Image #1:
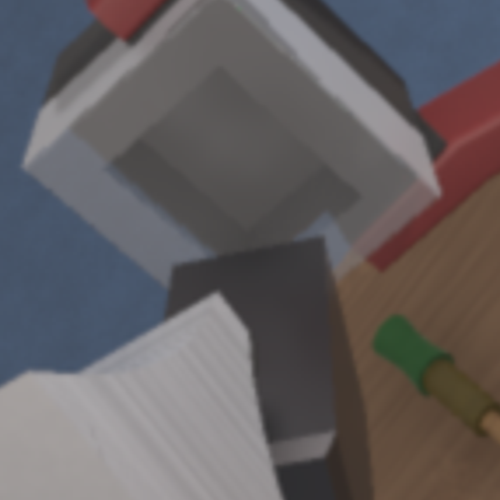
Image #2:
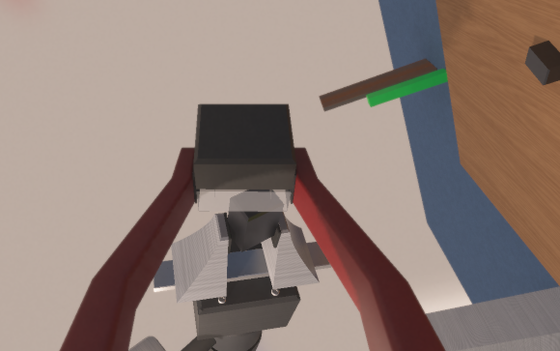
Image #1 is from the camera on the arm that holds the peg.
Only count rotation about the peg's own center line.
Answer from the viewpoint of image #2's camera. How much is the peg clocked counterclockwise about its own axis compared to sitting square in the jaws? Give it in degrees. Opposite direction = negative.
21
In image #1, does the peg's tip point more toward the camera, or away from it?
Away
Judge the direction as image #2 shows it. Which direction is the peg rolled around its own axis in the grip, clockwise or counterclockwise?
Counterclockwise
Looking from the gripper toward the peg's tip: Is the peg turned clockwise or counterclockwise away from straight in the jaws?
Clockwise
